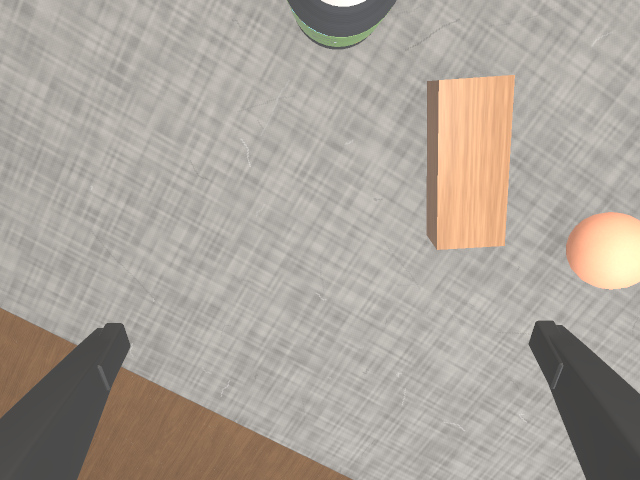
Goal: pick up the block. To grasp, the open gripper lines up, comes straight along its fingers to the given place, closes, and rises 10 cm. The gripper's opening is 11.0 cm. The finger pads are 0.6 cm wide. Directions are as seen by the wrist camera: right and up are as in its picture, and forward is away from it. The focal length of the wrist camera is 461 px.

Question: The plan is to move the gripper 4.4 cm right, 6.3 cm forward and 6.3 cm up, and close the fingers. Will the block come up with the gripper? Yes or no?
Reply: No

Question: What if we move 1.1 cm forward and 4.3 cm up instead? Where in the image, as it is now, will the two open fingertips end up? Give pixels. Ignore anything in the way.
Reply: (142, 181) and (514, 177)

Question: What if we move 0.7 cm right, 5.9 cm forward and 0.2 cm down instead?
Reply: (206, 309) and (481, 307)

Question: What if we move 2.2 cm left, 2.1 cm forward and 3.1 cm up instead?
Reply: (85, 223) and (429, 220)

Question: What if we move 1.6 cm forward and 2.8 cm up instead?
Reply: (149, 231) and (506, 228)

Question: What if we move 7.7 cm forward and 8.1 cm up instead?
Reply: (200, 115) and (450, 112)

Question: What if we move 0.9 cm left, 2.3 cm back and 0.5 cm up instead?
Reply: (47, 335) and (539, 332)

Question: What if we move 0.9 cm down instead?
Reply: (127, 365) and (531, 364)
